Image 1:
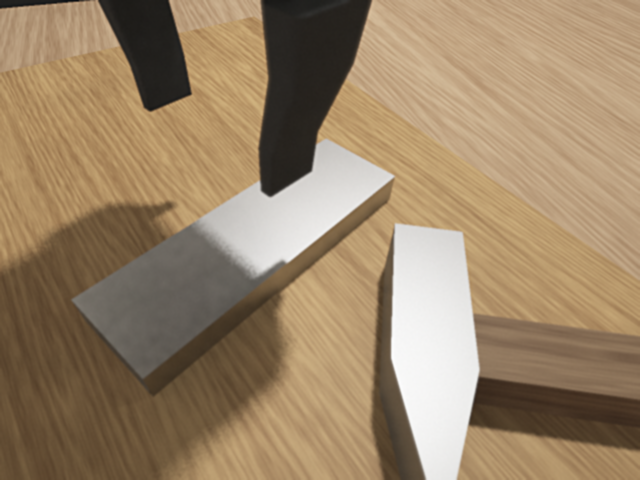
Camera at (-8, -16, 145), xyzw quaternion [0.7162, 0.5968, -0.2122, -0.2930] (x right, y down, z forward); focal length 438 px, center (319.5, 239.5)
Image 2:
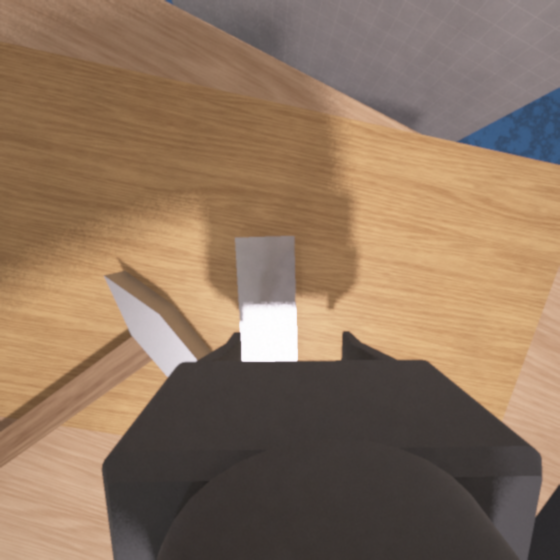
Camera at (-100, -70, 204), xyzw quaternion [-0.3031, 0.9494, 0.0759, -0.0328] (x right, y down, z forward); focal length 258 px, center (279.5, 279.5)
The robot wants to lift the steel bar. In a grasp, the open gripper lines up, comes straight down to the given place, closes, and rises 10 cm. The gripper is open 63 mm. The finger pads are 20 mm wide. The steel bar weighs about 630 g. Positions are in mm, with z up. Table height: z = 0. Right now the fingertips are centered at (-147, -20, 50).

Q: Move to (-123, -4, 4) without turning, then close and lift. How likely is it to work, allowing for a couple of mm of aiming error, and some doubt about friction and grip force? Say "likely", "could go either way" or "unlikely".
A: unlikely

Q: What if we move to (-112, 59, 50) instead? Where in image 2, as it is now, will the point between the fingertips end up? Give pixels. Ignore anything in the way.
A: (178, 410)

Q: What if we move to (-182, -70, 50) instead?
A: (384, 314)
